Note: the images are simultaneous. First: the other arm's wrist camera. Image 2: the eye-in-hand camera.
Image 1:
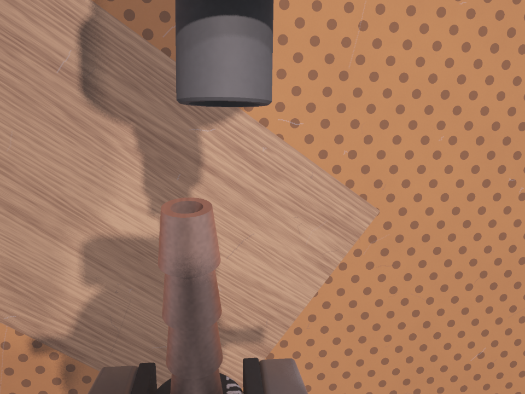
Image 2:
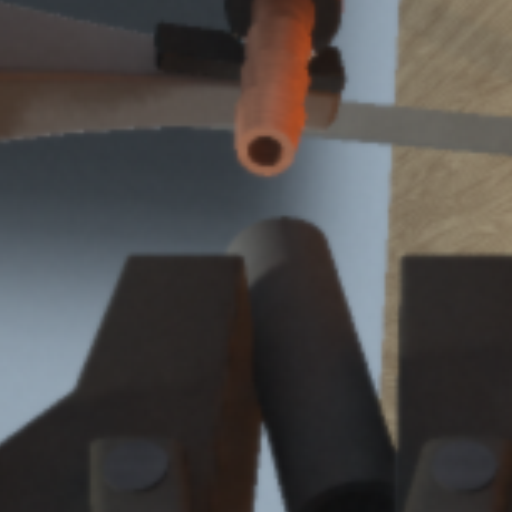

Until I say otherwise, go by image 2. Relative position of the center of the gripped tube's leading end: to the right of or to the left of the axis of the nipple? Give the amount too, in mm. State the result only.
Right, 2.3 mm
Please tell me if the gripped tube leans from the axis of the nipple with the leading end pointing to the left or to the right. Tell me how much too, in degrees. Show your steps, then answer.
Leading end at (277, 256)
30 mm back along its center line: (343, 490)
If it were straight, that would be at (253, 478)
The difference has a component of 92.1 px to the right
At about 12.29 px/mm, that's 92.1 / 12.29 = 7.5 mm
Its back end leans asin(7.5 / 30) = 14° that way, so its leading end points to the left
Final answer: Left, 14 deg
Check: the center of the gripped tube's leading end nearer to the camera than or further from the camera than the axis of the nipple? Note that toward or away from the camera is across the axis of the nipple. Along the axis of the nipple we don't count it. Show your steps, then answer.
Image 2: leading end at (277, 256), nipple at (265, 151)
Image 1: leading end at (224, 104), nipple at (186, 207)
Let g be the gap along the axis, d the offset away from image 2's camera, and s the offset to the right in image 2
s ≈ 2.3 mm
In image 2 it looks 9.7 mm out along the axis: 0.55 g + 0.84 d - 0.01 s = 9.7
In image 1 it looks 10.8 mm out along the axis: 0.92 g + 0.39 s = 10.8
Solving: g = 10.8 mm, d = 4.5 mm
Final answer: Further
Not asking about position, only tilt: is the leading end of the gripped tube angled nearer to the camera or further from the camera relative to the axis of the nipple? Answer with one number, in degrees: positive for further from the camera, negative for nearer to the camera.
-2
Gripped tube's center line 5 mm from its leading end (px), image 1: (224, 55)
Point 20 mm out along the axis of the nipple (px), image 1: (176, 9)
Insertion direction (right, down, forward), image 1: [-0.01, 0.92, 0.38]
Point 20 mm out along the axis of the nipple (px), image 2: (249, 275)
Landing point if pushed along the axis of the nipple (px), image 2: (283, 192)
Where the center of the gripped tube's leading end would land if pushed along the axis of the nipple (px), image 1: (225, 197)
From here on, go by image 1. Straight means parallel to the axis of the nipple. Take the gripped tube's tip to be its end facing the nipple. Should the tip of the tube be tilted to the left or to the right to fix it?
The tip should be tilted to the right.
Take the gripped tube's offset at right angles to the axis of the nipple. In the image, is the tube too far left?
No
